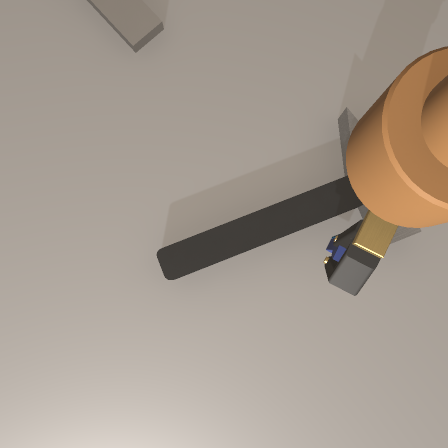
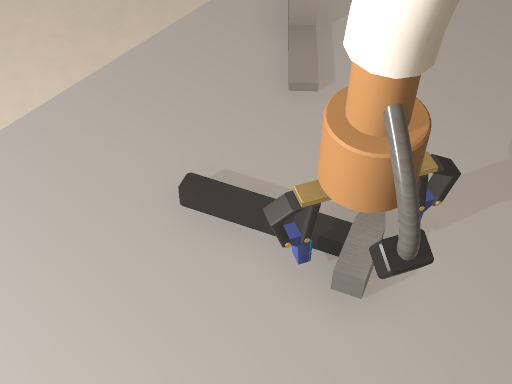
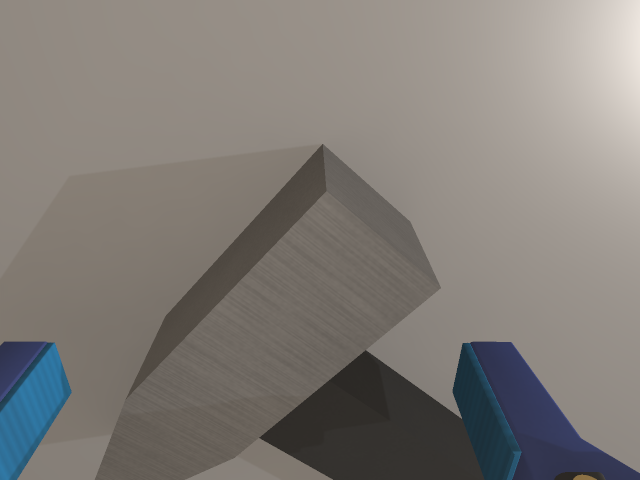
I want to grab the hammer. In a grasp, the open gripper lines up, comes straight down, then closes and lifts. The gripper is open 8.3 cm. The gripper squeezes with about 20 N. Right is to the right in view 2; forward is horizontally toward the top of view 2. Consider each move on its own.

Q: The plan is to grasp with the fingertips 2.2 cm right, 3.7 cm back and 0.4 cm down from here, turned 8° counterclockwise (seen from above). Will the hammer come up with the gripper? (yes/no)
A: no

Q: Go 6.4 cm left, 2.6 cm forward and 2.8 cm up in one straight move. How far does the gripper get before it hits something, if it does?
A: About 1.3 cm

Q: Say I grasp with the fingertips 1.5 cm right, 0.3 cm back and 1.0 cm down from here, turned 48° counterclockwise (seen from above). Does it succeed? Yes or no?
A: No

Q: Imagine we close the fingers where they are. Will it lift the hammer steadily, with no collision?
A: Yes.

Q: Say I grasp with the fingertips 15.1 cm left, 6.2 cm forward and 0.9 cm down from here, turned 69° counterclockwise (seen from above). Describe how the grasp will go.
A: A finger catches its edge, and pushes it aside.

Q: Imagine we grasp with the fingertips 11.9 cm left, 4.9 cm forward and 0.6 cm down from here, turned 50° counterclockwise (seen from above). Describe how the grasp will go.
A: It swings in the fingers, since they grip too far from its center of mass.

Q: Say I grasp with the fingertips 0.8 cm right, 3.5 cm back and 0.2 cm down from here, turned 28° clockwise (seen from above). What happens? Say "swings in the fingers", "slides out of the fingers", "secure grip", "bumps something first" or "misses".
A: secure grip
